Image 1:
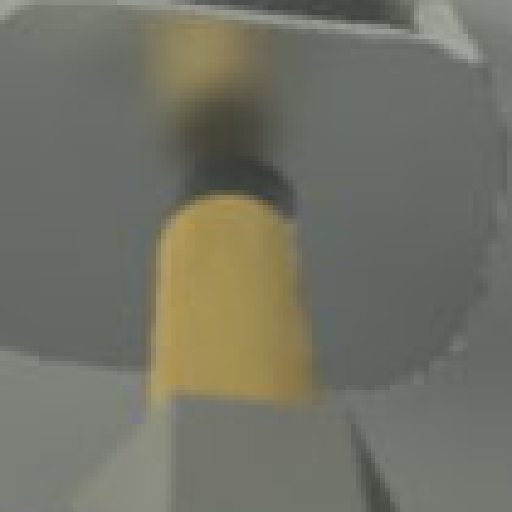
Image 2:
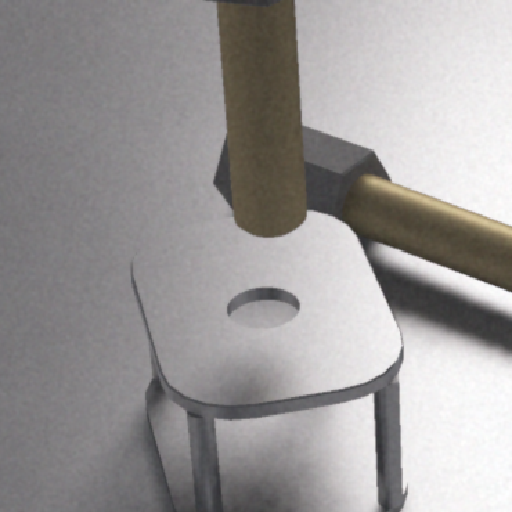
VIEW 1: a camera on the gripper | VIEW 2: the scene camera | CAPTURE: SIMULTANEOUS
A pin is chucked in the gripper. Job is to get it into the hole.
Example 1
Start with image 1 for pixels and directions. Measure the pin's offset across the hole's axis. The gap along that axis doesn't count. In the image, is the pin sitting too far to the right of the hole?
No
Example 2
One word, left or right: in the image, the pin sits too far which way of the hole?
left
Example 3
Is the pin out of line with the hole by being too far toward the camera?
Yes
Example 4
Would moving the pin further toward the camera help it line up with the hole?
No
